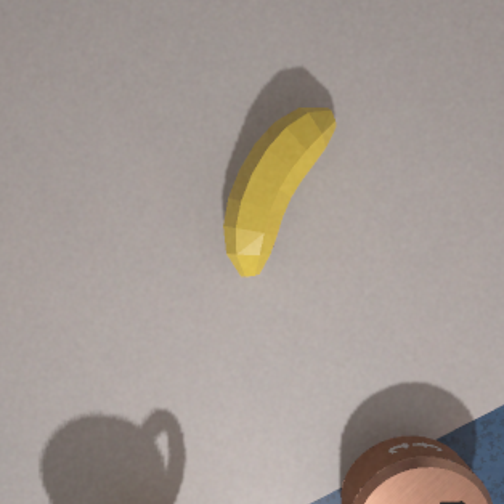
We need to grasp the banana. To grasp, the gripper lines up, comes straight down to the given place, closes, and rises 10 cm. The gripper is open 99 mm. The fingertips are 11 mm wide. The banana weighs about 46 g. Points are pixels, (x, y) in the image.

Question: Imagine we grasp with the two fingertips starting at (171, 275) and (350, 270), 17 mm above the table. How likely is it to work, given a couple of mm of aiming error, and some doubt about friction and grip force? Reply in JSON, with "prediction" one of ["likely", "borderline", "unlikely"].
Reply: {"prediction": "unlikely"}
